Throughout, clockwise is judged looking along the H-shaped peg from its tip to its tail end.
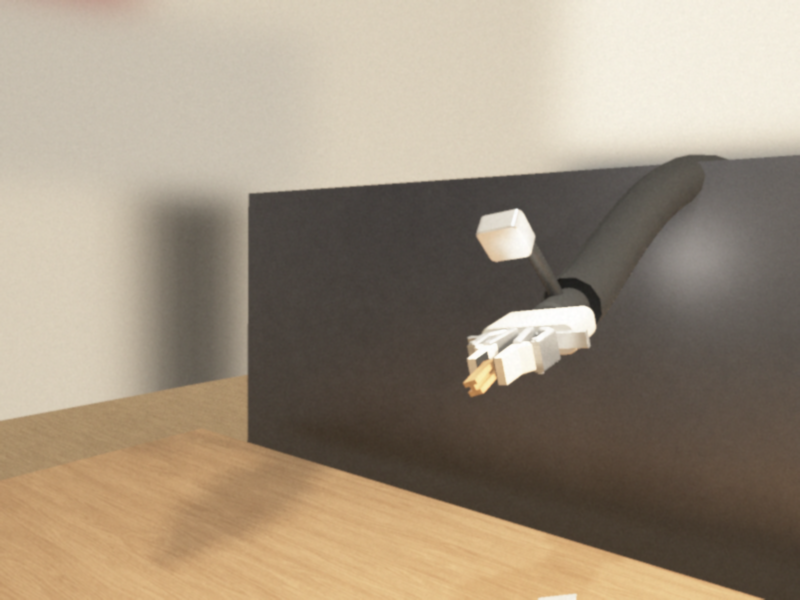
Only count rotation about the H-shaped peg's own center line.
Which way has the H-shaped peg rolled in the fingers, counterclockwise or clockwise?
Counterclockwise
